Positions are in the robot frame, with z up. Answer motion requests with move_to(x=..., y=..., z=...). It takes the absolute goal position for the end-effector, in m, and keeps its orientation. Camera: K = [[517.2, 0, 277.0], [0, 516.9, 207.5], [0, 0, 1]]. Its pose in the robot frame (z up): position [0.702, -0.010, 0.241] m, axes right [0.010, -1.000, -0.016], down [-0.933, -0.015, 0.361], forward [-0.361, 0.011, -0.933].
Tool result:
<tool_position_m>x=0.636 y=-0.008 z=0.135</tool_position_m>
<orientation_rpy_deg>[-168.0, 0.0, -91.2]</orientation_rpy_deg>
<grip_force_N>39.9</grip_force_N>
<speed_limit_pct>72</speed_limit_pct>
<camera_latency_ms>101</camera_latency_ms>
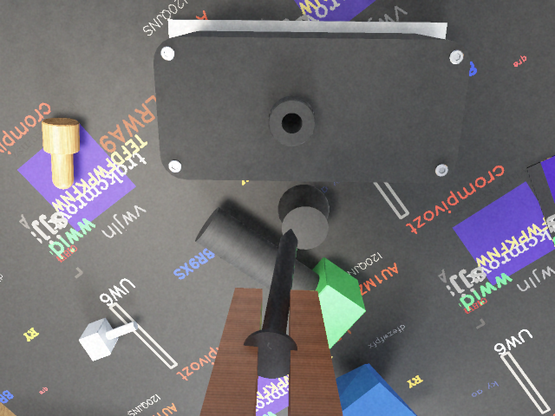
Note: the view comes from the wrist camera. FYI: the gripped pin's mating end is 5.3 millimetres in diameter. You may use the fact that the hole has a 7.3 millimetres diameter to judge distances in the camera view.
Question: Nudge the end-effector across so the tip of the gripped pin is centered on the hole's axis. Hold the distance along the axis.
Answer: move_to(x=0.662, y=-0.008, z=0.135)
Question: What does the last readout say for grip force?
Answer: 39.9 N
